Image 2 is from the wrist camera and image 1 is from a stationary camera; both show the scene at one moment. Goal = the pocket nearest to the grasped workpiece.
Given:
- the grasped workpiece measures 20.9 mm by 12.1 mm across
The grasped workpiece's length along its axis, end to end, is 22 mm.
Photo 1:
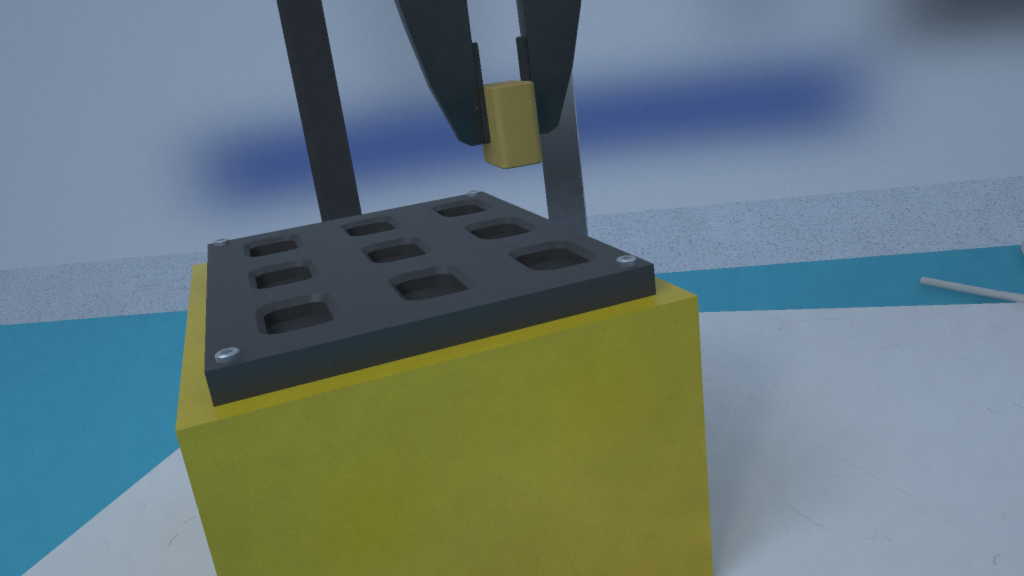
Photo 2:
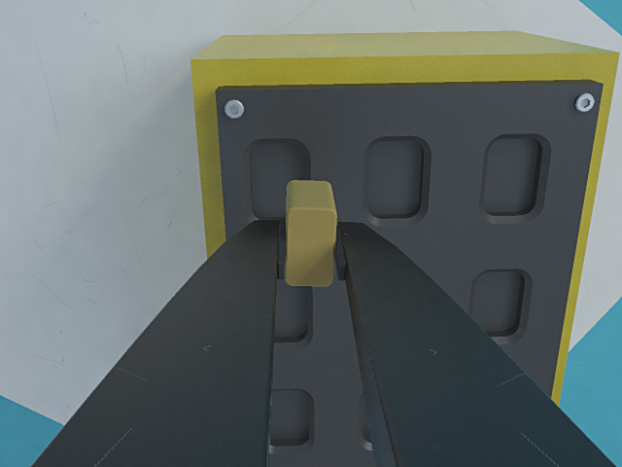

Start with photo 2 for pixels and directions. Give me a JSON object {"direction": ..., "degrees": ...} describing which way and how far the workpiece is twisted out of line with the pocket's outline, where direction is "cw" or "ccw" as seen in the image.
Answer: {"direction": "cw", "degrees": 3}
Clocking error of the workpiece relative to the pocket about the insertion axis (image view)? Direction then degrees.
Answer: CW 3 deg
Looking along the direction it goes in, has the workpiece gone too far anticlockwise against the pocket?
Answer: No
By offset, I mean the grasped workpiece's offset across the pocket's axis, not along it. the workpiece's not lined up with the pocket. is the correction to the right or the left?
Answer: to the left
